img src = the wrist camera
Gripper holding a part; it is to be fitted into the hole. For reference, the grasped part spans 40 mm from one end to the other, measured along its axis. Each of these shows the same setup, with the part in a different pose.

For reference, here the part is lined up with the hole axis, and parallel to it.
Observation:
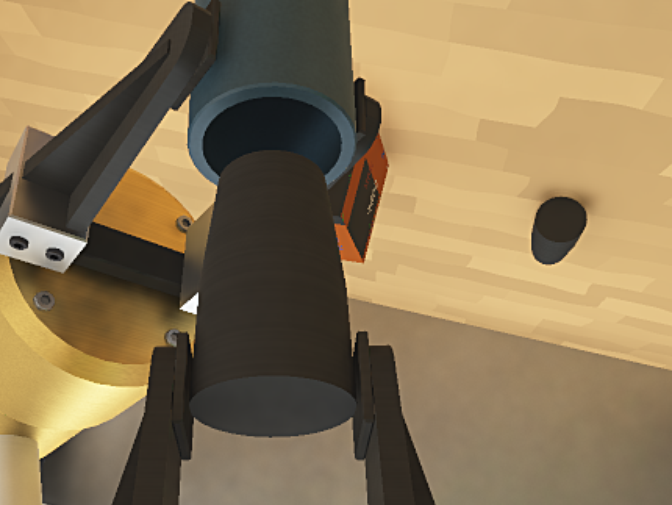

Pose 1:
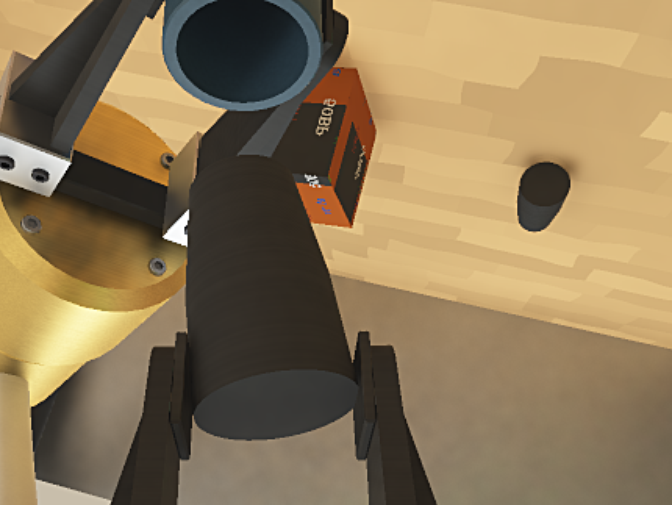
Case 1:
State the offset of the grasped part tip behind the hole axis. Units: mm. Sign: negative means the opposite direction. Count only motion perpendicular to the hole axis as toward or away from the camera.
+3
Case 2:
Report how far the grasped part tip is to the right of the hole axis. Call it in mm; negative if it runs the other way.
0
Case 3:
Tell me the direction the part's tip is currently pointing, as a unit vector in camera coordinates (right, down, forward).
[-0.14, -0.89, 0.43]

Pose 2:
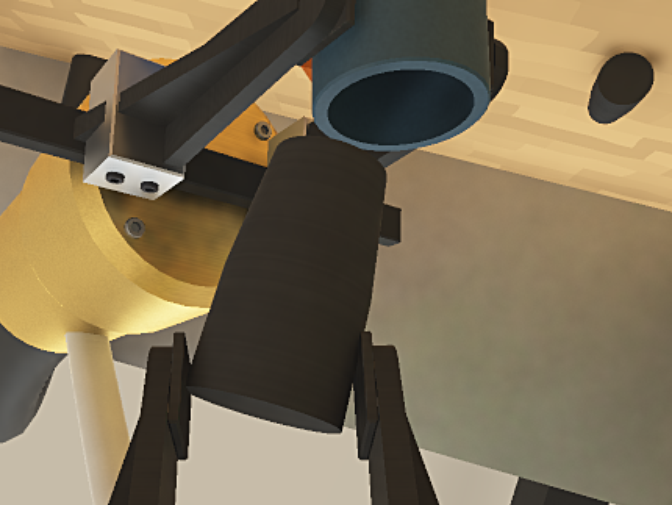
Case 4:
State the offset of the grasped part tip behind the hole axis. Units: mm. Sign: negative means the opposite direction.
-7
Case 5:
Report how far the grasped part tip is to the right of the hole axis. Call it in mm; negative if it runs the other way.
-11
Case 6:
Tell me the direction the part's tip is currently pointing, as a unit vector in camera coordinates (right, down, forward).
[0.27, -0.95, 0.15]

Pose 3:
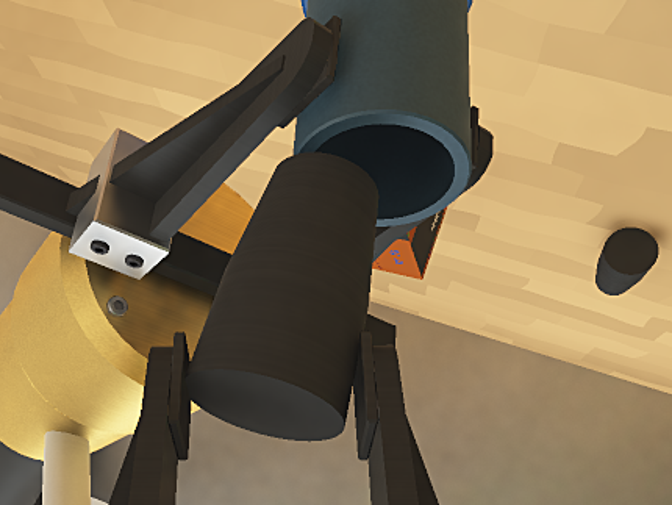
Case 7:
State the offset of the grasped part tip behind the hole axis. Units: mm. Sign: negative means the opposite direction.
+1
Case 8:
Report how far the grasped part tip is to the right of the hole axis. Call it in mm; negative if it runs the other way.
-9
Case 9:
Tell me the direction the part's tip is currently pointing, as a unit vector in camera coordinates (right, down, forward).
[0.26, -0.89, 0.38]

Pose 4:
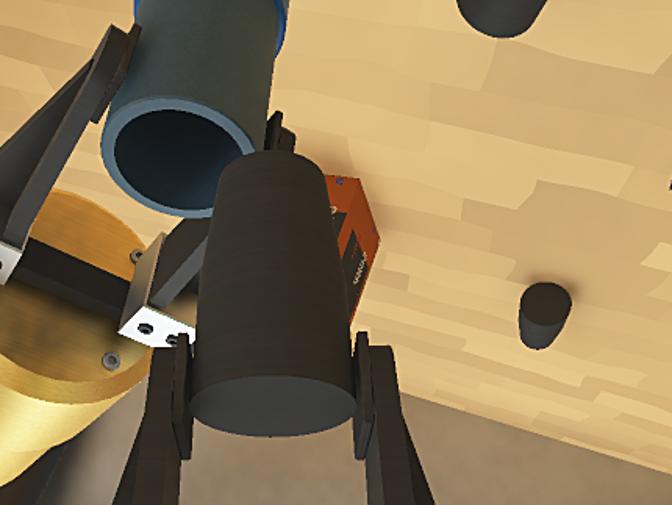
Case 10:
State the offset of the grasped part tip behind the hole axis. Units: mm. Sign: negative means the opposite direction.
-8
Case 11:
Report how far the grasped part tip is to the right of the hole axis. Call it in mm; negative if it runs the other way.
+16
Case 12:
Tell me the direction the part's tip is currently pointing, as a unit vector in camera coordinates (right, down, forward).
[0.00, -0.91, 0.41]

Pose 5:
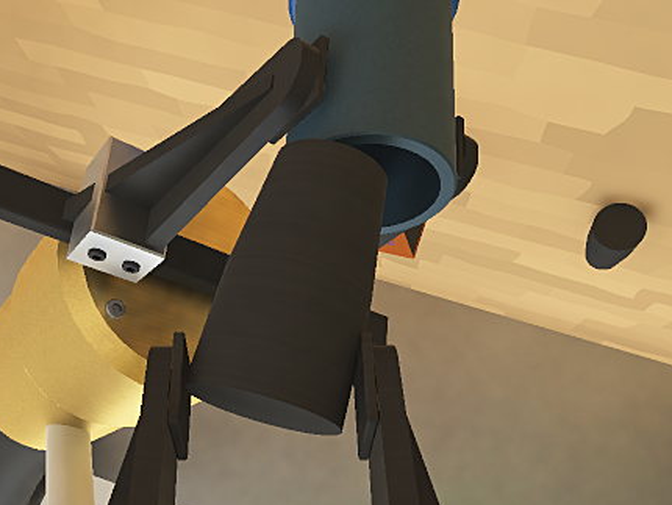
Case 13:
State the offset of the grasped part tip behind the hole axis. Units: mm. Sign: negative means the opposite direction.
-8
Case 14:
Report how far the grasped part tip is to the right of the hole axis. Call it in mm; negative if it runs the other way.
-6
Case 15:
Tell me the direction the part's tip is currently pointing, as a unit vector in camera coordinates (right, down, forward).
[0.28, -0.94, 0.20]

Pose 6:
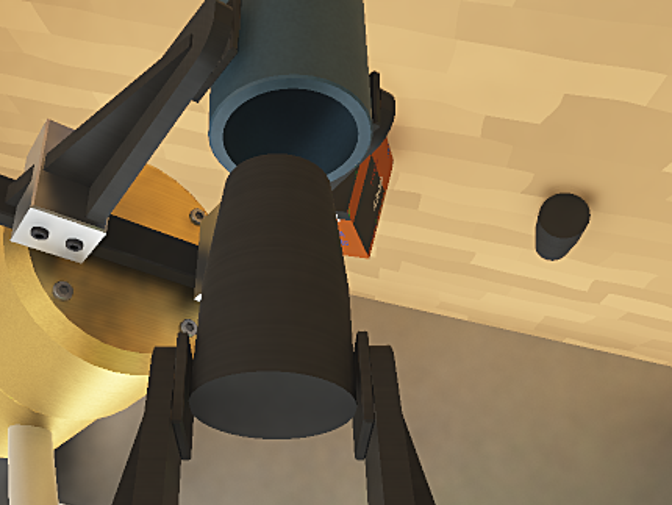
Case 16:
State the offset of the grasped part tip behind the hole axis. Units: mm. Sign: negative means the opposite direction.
-1
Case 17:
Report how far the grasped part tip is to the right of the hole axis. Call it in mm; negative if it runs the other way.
-2
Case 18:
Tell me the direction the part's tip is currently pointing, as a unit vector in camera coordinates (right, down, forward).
[0.03, -0.90, 0.44]
